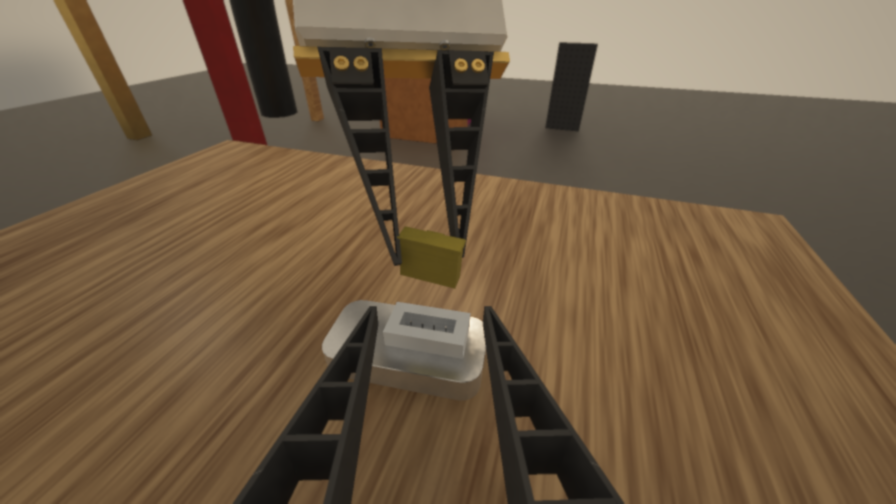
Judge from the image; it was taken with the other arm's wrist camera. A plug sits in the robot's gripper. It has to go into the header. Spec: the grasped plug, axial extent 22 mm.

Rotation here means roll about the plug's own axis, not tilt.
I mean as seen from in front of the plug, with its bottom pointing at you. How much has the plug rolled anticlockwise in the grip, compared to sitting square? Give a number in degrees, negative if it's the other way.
29
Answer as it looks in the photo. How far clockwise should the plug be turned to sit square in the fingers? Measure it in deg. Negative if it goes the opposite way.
-29
